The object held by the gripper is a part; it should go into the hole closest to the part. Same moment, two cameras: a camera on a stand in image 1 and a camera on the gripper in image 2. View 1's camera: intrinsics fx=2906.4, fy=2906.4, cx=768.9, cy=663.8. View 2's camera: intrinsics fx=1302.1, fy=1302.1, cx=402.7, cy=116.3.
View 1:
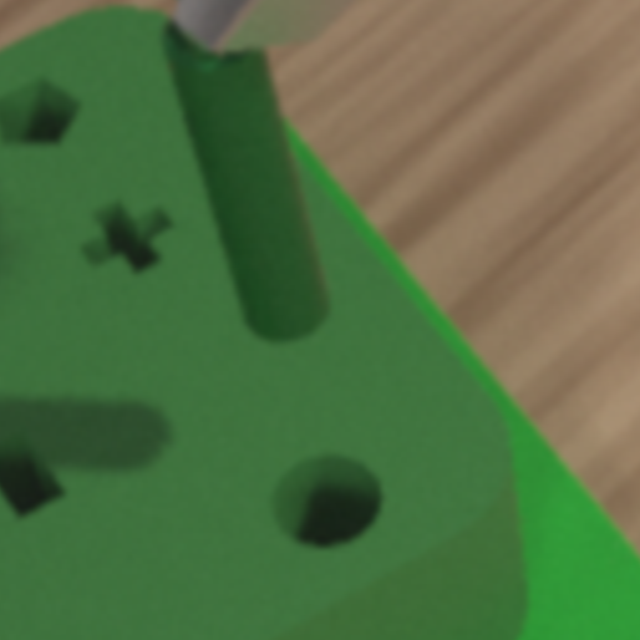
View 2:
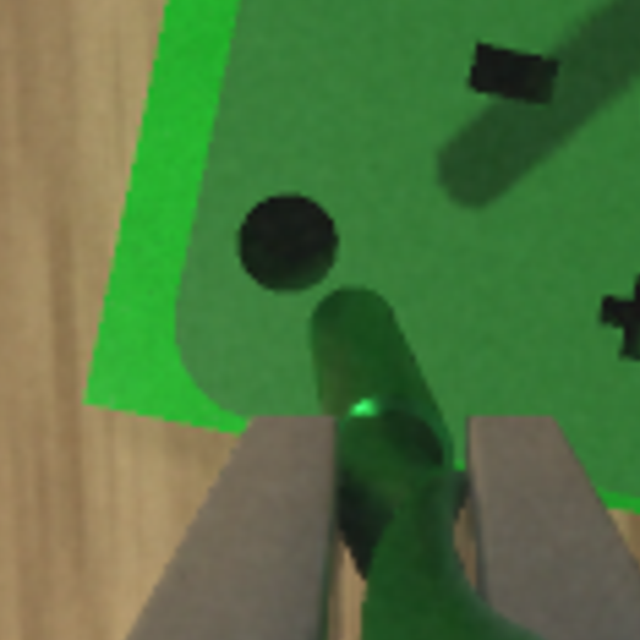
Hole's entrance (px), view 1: [326, 501]
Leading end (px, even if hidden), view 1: [288, 313]
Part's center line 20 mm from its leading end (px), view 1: [251, 181]
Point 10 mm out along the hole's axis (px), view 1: [315, 448]
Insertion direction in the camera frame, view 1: [-0.01, 0.50, 0.87]
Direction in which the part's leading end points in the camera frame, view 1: [0.03, 0.53, 0.85]
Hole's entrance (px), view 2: [287, 243]
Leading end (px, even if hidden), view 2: [351, 328]
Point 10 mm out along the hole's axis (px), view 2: [284, 259]
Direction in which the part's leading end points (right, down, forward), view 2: [-0.11, -0.07, 0.99]
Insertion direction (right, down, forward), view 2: [-0.05, -0.07, 1.00]
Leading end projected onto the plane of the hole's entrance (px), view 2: [349, 285]
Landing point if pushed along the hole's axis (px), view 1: [314, 434]
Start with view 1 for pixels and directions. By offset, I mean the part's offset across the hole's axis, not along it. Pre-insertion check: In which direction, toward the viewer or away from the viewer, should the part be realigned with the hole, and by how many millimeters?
Toward the viewer, 9 mm
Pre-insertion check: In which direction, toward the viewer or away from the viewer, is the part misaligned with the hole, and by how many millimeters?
Away from the viewer, 9 mm
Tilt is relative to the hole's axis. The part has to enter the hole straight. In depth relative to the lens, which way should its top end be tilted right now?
Toward the lens
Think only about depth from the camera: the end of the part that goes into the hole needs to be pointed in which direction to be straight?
Away from the camera
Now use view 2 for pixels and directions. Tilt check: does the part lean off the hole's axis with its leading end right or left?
Left
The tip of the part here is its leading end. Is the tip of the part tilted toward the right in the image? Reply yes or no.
no
